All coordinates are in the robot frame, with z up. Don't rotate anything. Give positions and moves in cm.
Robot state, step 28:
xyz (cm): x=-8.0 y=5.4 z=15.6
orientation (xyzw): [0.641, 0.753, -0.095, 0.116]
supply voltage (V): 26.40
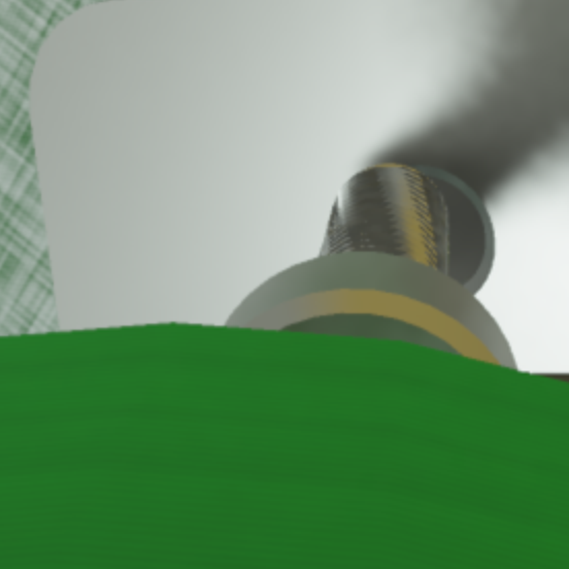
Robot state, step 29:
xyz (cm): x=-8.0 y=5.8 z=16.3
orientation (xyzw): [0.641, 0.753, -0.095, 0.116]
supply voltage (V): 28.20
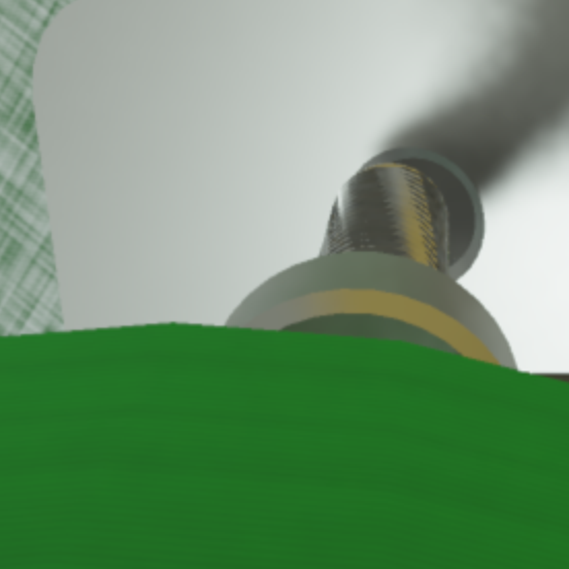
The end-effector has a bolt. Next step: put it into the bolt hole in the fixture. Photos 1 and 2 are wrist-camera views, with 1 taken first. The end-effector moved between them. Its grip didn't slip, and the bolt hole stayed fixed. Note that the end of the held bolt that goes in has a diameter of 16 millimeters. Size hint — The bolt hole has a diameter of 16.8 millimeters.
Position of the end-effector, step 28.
x=-8.0 y=5.4 z=15.6

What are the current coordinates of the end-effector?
x=-8.0 y=5.8 z=16.3
